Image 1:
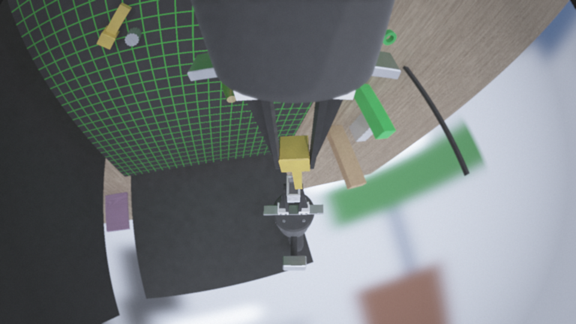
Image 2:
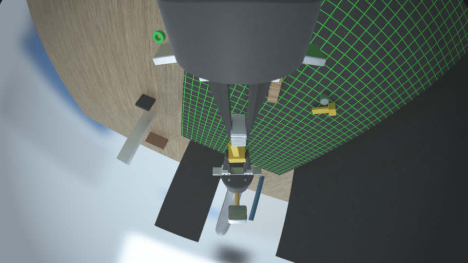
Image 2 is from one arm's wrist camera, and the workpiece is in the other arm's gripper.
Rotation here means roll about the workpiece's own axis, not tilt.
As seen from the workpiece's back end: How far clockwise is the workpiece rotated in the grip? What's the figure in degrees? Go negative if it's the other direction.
+0.1
